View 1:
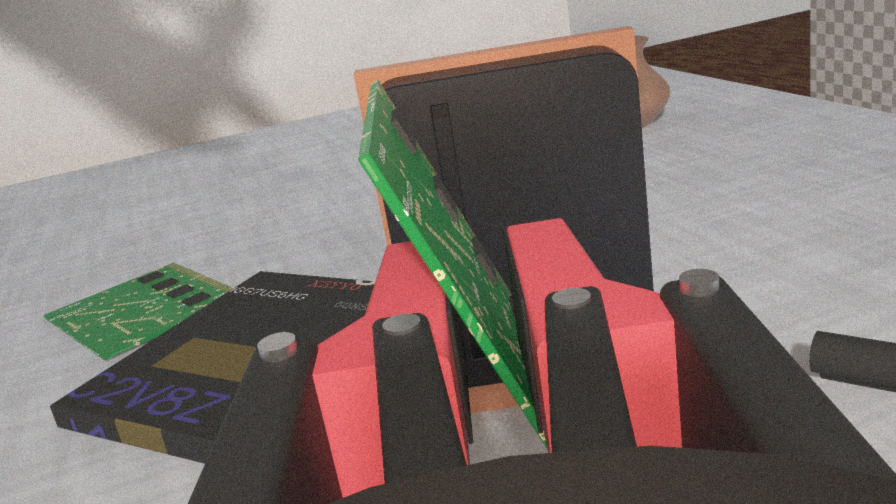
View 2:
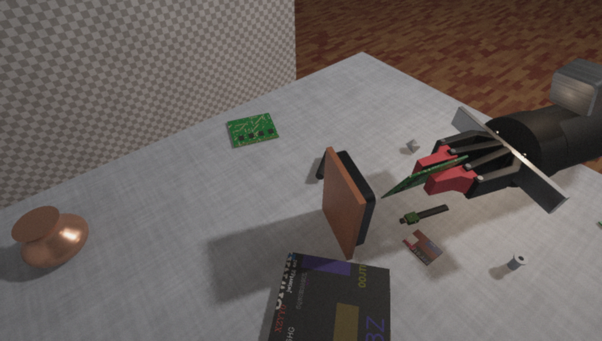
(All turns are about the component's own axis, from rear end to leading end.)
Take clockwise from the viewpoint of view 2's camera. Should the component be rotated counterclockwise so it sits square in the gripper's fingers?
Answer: Yes

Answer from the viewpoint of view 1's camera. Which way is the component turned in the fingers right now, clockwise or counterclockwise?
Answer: Counterclockwise

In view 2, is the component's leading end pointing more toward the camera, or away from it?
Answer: Toward
